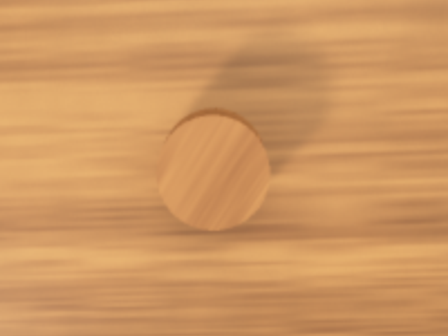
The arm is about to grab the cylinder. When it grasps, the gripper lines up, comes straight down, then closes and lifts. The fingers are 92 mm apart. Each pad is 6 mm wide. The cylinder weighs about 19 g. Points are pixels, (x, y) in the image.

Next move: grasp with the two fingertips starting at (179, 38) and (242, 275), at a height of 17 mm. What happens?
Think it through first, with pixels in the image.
Way in: clear.
The fingers overlap it by 4 mm from their tips.
Width at the pads: 42 mm
Once gripped, the pads press on it head-on.
Weight: about 19 g
Center of mass: (213, 169), 1 mm horizontally from the middle of where it's gripped
The pads can hold that.
Answer: It's held firmly, and lifts cleanly.
